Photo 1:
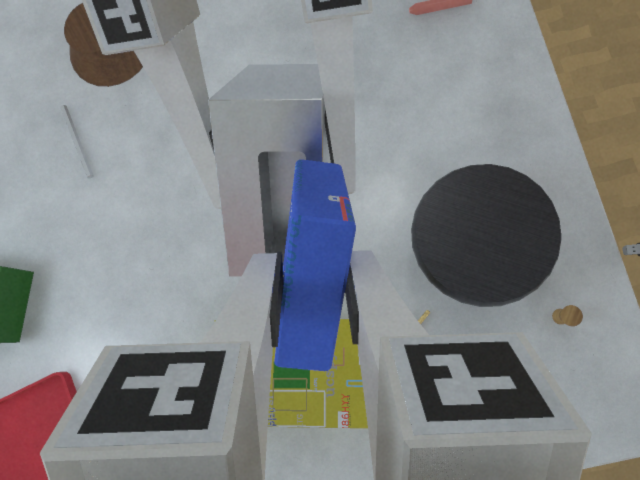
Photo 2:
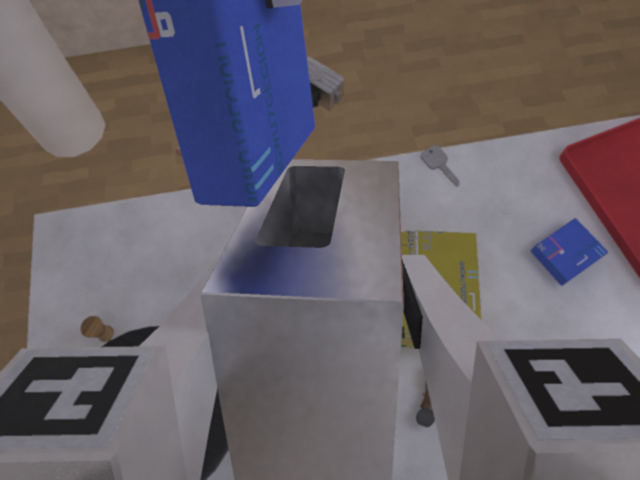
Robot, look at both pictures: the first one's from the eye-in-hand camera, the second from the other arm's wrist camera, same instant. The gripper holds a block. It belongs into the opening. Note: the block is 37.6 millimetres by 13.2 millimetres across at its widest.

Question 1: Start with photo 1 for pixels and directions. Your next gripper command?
Swing the block's rear end 3° left and 4° to the far side, pivoting on its leading end. Twist it 9° counterclockwise, as seen from its rear end. Shift the block 8.4 mm left and 2.2 mm to the far side. Then guide it straight in.
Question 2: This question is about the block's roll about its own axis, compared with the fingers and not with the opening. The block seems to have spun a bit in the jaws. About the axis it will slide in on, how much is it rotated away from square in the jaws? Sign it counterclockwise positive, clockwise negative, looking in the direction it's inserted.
-9°
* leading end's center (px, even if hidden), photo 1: (310, 222)
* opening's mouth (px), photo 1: (284, 211)
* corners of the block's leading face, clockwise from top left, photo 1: (298, 160), (339, 166), (322, 278), (284, 274)
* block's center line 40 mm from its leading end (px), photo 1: (312, 289)
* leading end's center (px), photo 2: (262, 162)
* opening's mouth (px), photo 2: (305, 200)
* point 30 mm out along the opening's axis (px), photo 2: (298, 54)
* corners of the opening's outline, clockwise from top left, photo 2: (288, 165), (345, 166), (329, 248), (252, 245)
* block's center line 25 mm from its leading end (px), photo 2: (238, 37)
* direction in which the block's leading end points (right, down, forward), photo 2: [0.11, 0.83, 0.54]
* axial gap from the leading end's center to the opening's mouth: 8.6 mm
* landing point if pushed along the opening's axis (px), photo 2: (266, 200)
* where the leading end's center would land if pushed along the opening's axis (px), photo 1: (312, 210)
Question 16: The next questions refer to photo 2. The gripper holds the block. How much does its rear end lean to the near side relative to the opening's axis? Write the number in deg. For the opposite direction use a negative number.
2
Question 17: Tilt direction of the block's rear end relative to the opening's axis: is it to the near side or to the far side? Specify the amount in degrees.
near side, 2°
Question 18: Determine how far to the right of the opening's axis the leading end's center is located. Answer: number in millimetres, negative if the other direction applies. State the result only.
-8.6
